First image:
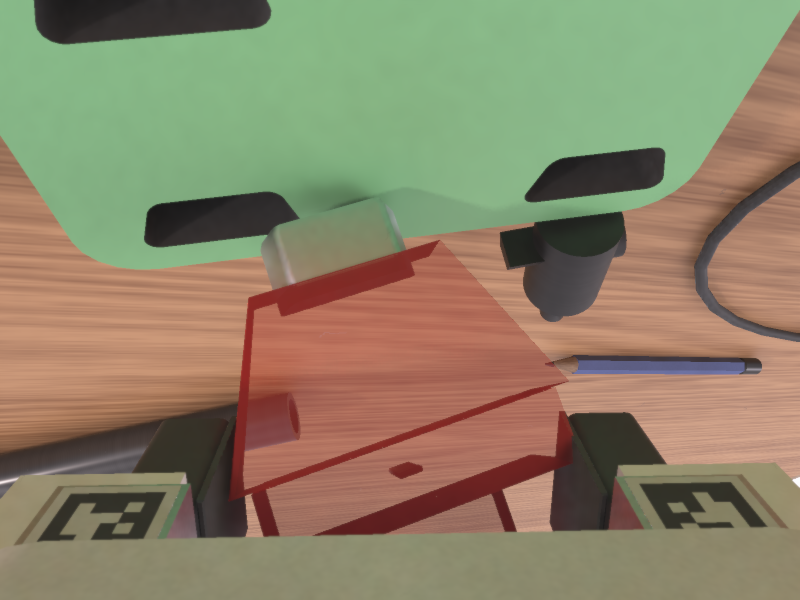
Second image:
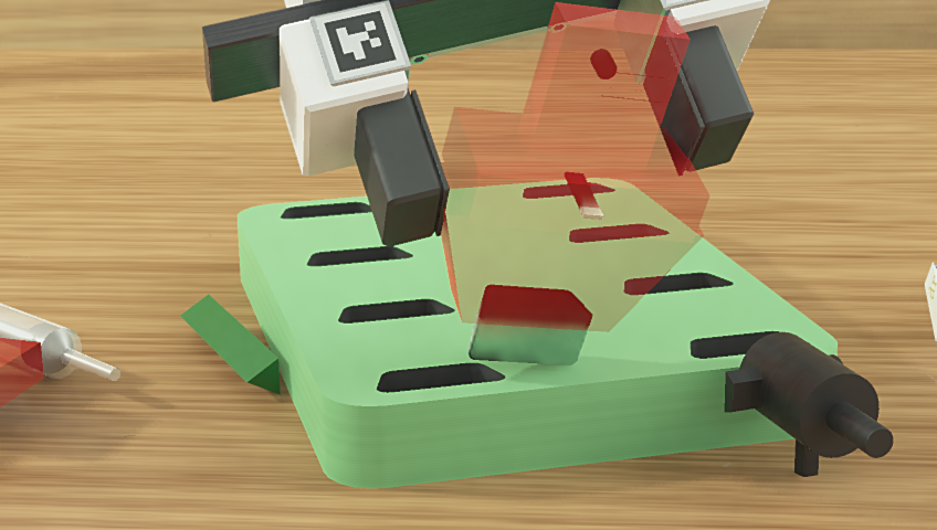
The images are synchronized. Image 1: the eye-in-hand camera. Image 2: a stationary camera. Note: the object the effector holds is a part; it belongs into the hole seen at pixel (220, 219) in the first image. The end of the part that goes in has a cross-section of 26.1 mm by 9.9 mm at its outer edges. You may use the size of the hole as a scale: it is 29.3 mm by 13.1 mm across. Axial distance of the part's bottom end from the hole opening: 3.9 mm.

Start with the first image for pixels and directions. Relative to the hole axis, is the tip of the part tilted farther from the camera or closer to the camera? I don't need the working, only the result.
closer
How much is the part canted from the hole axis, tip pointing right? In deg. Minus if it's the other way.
-11
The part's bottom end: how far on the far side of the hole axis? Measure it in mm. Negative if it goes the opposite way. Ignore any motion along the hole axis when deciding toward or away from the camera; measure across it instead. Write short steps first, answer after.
The first image: tip at (326, 219), hole at (220, 219)
The second image: tip at (517, 349), hole at (437, 376)
Let g be the gap along the axis, d the offset away from the first image's camera, and s the offset to the right in the first image
s ≈ 19.0 mm
In the first image it looks 0.5 mm out along the axis: 0.8 g + 0.6 d - 0.05 s = 0.5
In the second image it looks 5.6 mm out along the axis: 0.93 g - 0.36 d + 0.06 s = 5.6
Solving: g = 3.8 mm, d = -2.6 mm
Final answer: -2.6
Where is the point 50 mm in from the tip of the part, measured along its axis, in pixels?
(415, 486)
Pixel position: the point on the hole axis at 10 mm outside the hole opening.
(223, 265)
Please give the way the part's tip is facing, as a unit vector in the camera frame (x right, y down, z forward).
[-0.32, -0.94, 0.14]
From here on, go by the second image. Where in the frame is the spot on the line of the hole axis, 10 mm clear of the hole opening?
(436, 334)
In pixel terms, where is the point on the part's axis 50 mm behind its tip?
(576, 164)
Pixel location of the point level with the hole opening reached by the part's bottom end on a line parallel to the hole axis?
(517, 365)
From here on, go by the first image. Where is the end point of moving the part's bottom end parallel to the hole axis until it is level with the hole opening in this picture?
(323, 202)
